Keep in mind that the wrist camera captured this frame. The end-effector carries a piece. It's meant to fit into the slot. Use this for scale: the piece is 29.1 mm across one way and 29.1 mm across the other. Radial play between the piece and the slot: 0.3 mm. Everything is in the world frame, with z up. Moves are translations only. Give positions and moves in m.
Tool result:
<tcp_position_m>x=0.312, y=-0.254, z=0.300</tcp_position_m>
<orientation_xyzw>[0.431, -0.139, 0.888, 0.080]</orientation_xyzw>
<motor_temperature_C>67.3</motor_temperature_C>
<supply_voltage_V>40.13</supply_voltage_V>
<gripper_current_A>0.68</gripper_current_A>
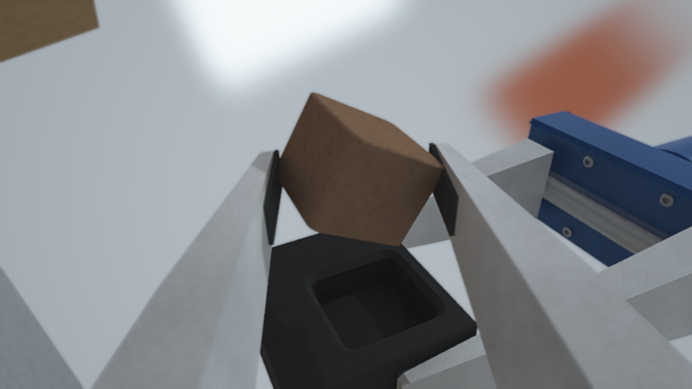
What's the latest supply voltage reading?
40.13 V
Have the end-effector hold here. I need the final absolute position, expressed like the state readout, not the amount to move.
x=0.312, y=-0.254, z=0.300
